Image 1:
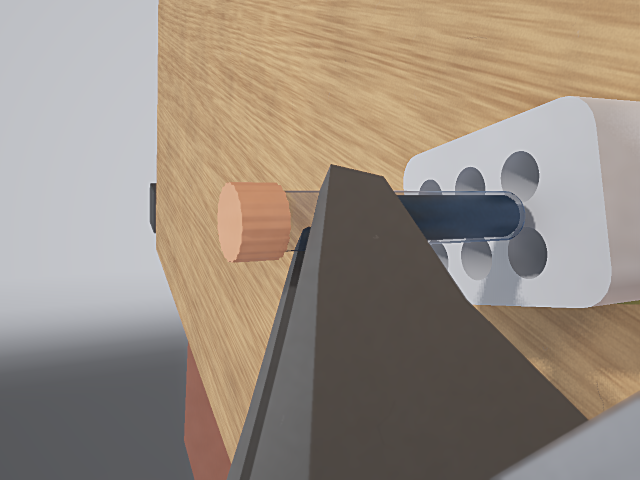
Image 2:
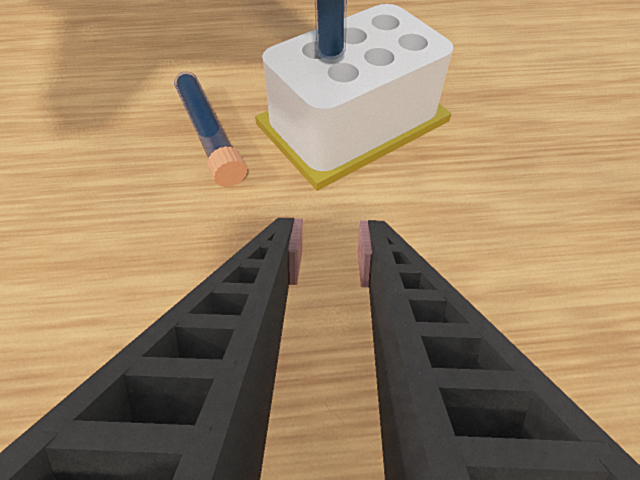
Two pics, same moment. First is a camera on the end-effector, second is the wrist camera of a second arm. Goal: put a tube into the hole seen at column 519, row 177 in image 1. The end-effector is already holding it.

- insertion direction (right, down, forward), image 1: [0.91, -0.05, 0.41]
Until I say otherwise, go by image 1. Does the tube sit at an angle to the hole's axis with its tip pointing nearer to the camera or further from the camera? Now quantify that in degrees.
further, 3 deg
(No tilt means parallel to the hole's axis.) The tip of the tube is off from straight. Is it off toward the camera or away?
away
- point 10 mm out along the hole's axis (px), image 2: [344, 46]
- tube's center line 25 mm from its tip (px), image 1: [411, 218]
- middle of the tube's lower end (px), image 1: [508, 215]
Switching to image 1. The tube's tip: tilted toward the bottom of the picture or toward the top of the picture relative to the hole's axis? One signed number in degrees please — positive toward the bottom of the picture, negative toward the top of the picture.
1
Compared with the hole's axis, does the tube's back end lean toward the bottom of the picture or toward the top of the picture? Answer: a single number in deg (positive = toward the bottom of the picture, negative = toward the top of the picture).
-1
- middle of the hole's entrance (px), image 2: [343, 72]
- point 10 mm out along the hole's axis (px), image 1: [482, 177]
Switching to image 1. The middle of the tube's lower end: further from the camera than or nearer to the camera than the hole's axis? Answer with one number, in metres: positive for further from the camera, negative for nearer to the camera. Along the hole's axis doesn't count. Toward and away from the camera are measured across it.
-0.0006
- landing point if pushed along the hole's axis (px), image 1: [521, 215]
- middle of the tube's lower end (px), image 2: [331, 51]
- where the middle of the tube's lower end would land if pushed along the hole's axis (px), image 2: [331, 60]
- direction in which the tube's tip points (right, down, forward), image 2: [0.03, 0.54, 0.84]
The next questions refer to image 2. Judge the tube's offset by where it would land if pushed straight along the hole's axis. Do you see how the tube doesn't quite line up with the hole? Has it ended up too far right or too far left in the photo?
It's ended up too far left.
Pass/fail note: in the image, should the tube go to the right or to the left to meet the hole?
To the right
